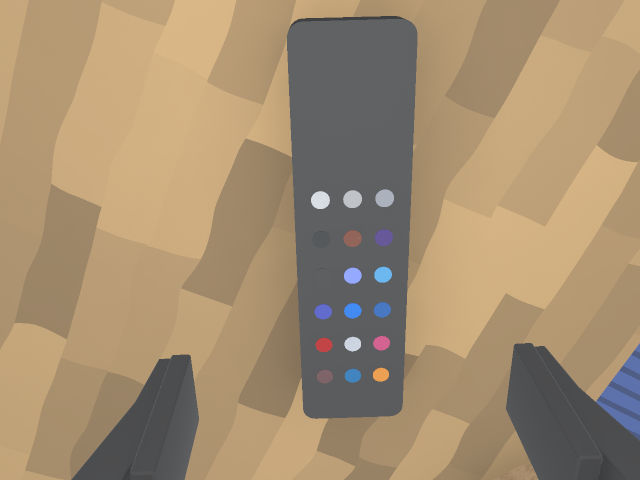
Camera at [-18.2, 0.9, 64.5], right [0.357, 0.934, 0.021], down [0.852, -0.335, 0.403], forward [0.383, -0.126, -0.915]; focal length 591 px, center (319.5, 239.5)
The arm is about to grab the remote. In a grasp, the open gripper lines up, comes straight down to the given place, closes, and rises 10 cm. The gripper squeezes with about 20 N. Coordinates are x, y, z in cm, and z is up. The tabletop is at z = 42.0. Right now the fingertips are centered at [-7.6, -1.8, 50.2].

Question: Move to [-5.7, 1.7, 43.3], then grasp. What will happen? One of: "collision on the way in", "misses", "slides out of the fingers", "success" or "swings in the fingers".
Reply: collision on the way in
